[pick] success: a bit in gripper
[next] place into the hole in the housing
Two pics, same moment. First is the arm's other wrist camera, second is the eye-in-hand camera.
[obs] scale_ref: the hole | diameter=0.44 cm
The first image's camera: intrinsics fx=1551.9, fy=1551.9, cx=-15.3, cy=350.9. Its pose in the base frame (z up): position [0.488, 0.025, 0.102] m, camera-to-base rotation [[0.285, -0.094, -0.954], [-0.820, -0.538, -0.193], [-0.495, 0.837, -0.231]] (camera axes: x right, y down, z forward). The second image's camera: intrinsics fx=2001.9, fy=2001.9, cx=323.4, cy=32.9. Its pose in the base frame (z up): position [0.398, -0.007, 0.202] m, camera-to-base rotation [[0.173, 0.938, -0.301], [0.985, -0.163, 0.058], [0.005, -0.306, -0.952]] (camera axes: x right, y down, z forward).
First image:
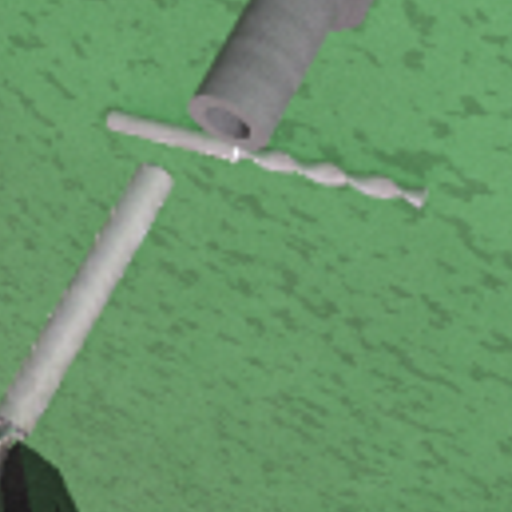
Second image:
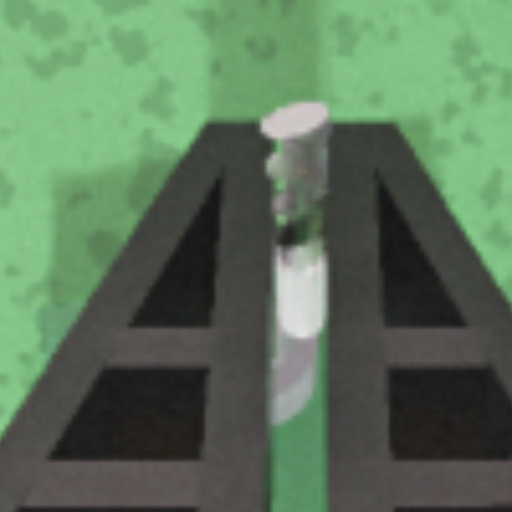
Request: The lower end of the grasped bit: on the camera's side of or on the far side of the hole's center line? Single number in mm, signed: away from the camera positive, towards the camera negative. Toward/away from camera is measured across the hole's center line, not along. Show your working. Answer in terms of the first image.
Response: Leading end at (157, 172), hole at (227, 123)
Gap along the axis ≈ 8.7 mm
Pushed straight in, it lands at (206, 86)
Its miss has a component of 21.9 px towards the camera
Scale that way ≈ 5.19 px/mm
Offset = 21.9 / 5.19 = 4.2 mm
Answer: -4.2
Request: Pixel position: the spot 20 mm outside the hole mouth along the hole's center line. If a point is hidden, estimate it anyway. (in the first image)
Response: (116, 318)
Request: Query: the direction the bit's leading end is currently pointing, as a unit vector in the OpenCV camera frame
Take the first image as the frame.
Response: [0.50, -0.84, 0.23]
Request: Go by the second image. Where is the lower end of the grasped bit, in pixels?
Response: (302, 315)
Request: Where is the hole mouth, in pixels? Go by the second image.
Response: (245, 301)
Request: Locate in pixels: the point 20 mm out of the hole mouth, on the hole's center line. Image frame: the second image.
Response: (236, 250)
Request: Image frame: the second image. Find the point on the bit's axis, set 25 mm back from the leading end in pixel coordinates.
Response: (299, 246)
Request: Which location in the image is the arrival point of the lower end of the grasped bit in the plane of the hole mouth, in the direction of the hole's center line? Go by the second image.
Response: (302, 334)
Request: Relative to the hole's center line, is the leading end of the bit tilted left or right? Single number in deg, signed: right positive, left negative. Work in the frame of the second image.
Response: 0
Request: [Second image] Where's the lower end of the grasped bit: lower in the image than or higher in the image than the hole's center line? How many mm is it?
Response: 2.6 mm lower
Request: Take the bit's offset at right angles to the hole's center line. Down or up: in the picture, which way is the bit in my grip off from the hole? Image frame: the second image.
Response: down
